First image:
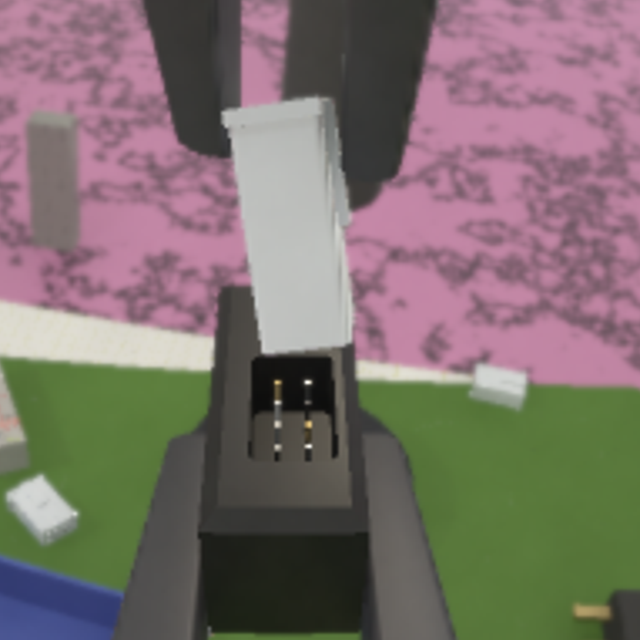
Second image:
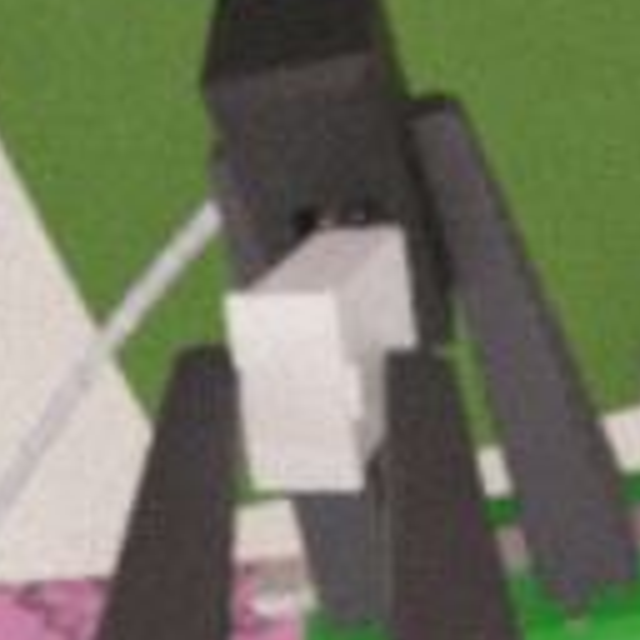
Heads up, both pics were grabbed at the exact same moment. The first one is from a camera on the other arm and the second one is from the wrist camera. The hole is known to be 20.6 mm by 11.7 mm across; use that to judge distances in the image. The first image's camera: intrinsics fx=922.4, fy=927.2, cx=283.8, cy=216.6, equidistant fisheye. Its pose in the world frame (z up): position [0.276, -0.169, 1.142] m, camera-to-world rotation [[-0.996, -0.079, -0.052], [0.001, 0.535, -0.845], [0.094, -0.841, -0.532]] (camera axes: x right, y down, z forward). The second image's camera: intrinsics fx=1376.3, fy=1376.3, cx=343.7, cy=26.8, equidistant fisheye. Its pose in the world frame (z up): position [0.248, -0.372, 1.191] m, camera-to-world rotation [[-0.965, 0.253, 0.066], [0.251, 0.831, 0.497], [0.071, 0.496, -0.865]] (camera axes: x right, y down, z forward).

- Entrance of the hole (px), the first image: (293, 405)
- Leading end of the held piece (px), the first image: (311, 332)
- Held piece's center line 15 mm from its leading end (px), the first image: (295, 218)
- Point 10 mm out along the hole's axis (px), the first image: (293, 350)
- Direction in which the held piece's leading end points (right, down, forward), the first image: [0.14, 0.99, 0.09]
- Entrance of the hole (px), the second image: (354, 263)
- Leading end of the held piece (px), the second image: (367, 307)
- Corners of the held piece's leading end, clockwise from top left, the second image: (313, 231), (401, 226), (420, 382), (334, 385)
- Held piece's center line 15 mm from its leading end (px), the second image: (333, 348)
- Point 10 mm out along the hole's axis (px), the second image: (353, 317)
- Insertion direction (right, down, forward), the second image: [0.02, -0.53, 0.85]
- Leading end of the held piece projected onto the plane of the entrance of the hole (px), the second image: (367, 247)
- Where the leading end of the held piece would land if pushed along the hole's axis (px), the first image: (309, 394)

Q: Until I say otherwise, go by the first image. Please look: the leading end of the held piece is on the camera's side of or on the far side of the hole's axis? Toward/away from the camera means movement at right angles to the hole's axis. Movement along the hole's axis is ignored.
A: Far side

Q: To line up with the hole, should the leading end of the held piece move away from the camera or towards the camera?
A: Towards

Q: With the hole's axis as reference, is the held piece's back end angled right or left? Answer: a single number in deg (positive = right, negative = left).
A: -8.9

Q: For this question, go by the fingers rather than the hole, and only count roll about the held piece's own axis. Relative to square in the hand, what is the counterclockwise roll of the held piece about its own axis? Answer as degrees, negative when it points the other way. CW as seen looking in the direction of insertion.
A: 8.8

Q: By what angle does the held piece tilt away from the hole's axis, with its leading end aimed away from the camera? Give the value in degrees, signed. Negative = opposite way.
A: -27.7

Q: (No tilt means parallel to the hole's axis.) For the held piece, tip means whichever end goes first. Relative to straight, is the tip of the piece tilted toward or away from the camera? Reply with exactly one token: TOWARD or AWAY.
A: TOWARD

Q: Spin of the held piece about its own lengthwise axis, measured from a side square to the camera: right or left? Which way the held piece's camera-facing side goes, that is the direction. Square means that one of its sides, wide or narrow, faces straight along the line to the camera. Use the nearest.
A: Left

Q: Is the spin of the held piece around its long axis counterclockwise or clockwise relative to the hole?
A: Clockwise

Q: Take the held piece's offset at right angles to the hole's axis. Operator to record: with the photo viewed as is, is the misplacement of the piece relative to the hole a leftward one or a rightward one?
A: Rightward
